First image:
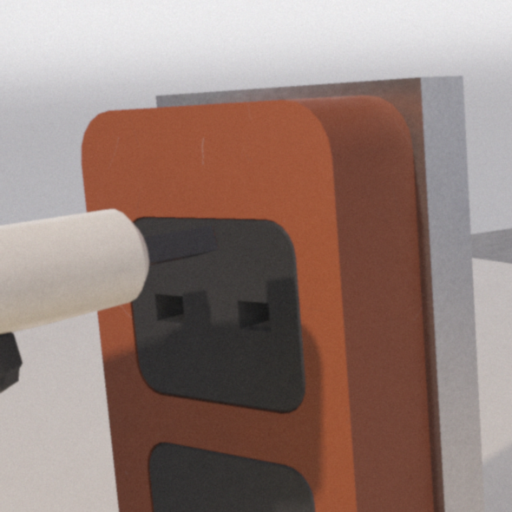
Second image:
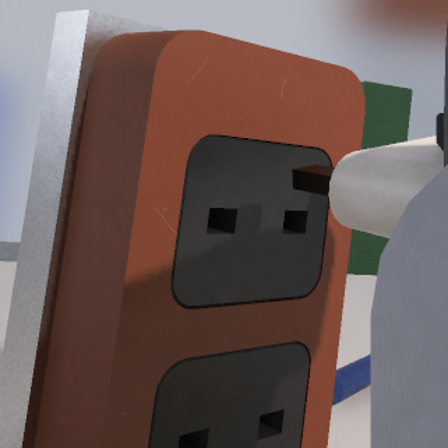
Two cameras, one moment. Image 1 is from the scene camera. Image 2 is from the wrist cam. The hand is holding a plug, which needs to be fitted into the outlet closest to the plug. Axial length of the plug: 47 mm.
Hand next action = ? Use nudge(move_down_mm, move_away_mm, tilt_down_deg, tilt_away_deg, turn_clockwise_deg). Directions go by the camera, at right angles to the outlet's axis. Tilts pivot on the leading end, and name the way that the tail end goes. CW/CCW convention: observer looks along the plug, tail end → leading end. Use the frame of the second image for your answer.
nudge(14.5, -6.1, -1, 6, 13)
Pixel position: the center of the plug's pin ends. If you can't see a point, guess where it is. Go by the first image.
(168, 252)
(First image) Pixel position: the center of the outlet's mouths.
(210, 312)
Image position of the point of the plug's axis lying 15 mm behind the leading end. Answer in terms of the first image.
(91, 267)
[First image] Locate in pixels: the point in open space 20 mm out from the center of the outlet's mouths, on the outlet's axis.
(127, 334)
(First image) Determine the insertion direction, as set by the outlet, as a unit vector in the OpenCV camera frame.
[0.57, -0.17, 0.81]
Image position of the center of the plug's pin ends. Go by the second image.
(342, 167)
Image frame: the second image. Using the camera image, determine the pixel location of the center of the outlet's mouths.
(260, 221)
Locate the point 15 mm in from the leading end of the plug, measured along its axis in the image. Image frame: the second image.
(392, 176)
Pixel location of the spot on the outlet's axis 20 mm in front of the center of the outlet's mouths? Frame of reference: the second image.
(327, 236)
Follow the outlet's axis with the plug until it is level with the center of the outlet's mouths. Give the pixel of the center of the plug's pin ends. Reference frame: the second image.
(291, 161)
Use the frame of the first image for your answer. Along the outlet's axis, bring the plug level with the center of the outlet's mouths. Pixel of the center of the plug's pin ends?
(232, 239)
